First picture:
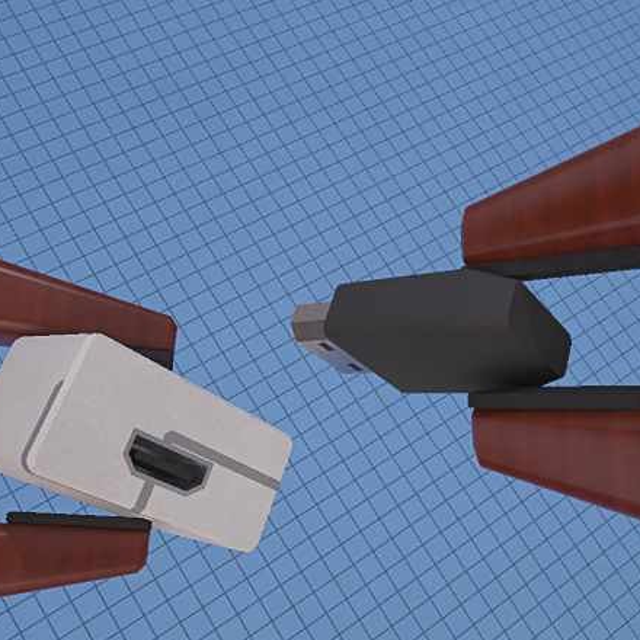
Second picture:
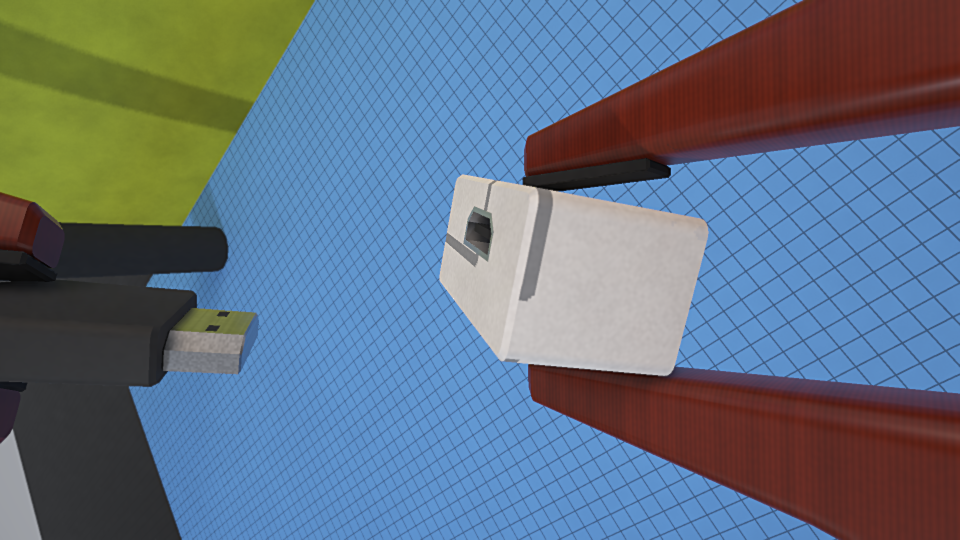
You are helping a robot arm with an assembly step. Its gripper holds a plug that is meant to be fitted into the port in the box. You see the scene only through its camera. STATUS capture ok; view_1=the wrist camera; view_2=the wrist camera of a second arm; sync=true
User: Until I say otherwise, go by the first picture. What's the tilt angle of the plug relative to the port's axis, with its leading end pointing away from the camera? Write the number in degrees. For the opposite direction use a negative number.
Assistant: -1
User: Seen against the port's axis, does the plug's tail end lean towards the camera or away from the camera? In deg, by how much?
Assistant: 1° away
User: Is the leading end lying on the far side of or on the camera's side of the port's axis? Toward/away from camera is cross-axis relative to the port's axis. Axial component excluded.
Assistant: Far side
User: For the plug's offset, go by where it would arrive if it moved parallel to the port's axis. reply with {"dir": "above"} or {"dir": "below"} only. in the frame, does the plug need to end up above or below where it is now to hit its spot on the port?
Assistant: {"dir": "below"}
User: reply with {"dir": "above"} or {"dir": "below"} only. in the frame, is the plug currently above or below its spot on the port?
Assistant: {"dir": "above"}
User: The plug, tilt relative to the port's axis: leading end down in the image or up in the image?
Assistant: Down
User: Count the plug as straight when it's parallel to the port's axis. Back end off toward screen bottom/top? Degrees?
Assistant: Toward screen top, 2°
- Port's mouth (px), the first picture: (167, 466)
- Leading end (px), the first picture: (323, 343)
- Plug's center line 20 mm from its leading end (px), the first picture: (438, 337)
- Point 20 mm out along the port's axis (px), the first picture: (247, 478)
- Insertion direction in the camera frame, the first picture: [-0.77, 0.02, 0.63]
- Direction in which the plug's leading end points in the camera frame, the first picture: [-0.79, 0.05, 0.62]
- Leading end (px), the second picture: (251, 338)
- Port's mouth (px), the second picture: (478, 230)
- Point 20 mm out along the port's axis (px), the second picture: (346, 209)
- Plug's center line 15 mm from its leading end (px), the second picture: (128, 331)
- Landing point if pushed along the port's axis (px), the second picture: (461, 357)
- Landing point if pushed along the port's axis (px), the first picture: (196, 346)
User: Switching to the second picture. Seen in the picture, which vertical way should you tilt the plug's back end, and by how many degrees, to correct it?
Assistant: Up, 2°
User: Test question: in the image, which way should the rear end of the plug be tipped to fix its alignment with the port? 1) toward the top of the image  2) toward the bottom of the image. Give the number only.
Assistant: 1
